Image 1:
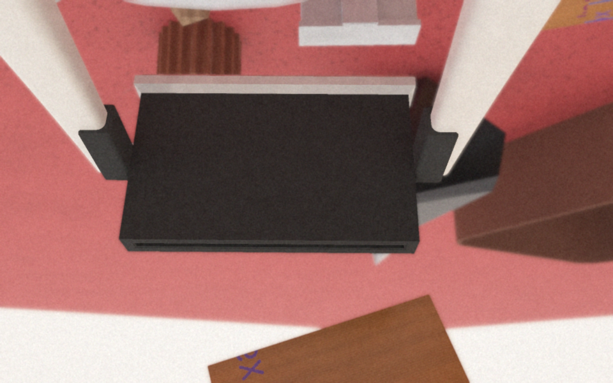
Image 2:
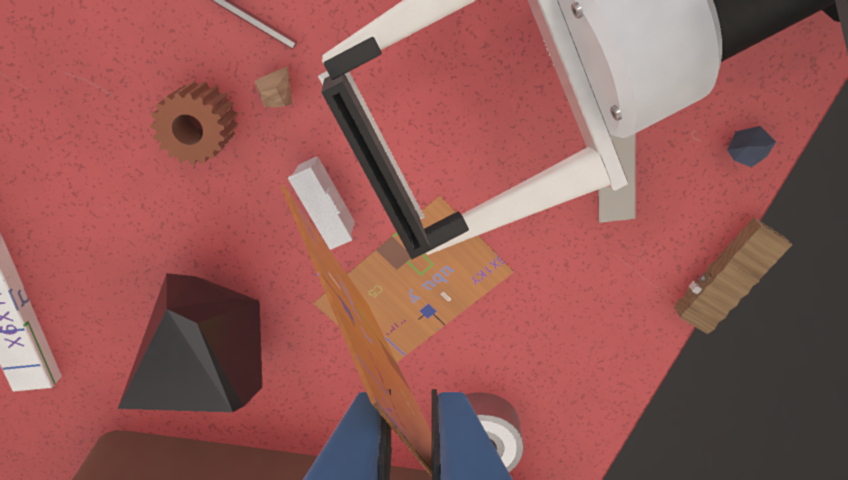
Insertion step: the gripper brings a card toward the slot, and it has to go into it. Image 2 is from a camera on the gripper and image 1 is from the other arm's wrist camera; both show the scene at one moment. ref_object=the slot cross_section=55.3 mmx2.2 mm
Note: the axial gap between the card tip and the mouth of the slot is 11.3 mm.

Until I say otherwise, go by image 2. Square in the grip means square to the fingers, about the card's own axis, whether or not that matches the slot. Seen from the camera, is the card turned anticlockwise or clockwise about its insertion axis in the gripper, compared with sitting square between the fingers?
Anticlockwise
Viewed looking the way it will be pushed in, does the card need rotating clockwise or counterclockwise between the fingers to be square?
clockwise
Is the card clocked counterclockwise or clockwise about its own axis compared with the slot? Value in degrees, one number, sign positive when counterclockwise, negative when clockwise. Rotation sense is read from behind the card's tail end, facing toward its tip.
2
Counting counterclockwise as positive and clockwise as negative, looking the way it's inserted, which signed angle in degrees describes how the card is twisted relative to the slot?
2°
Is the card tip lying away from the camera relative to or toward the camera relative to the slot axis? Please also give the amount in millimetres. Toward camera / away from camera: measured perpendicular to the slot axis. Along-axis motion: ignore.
Away, 20 mm
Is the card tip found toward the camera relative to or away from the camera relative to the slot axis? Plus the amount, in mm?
Away, 20 mm
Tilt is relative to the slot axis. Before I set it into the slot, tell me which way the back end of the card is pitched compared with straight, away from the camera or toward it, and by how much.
Away from the camera by 14°
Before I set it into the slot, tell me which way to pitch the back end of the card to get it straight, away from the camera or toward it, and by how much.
Toward the camera by 14°
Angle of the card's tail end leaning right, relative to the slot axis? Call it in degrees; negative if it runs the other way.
14
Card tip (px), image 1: (320, 329)
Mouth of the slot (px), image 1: (270, 246)
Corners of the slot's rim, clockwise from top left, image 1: (135, 243), (404, 245), (403, 249), (137, 247)
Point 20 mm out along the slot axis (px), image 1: (266, 345)
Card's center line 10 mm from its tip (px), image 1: (334, 370)
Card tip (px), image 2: (328, 250)
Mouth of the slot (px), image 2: (378, 175)
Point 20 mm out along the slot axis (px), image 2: (382, 192)
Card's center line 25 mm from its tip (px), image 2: (350, 298)
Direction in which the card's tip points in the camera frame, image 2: [-0.35, -0.52, 0.78]
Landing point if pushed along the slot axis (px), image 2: (328, 237)
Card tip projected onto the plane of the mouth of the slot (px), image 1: (320, 282)
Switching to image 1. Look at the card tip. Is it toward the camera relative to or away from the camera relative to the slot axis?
Away
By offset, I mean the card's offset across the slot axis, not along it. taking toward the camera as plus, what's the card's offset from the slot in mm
-23 mm
